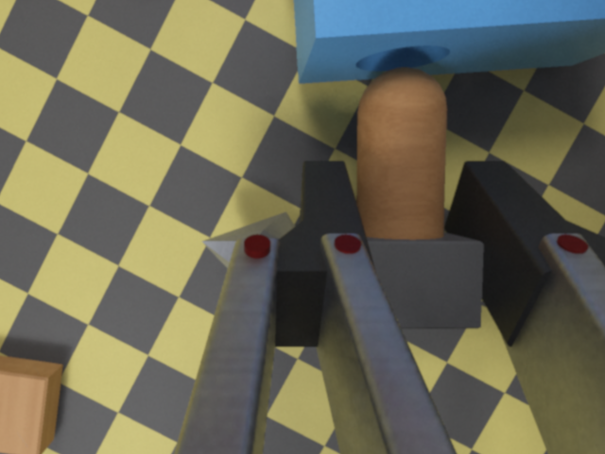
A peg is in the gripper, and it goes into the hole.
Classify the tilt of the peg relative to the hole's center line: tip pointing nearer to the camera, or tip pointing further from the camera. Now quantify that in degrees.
Further, 1°

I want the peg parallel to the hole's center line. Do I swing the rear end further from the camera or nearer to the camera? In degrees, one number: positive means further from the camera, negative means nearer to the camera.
1

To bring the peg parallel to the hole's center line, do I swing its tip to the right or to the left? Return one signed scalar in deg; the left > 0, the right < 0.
4

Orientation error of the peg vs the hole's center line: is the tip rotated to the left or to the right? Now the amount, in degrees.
Right, 4°
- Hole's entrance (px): (401, 59)
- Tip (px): (401, 69)
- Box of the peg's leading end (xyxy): [393, 67, 410, 71]
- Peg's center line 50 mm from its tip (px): (397, 280)
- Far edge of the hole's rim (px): (401, 69)
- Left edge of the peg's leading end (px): (393, 70)
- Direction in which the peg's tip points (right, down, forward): [0.00, -1.00, -0.06]
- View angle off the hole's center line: 77°
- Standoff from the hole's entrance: 2.2 mm
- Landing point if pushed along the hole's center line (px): (401, 59)
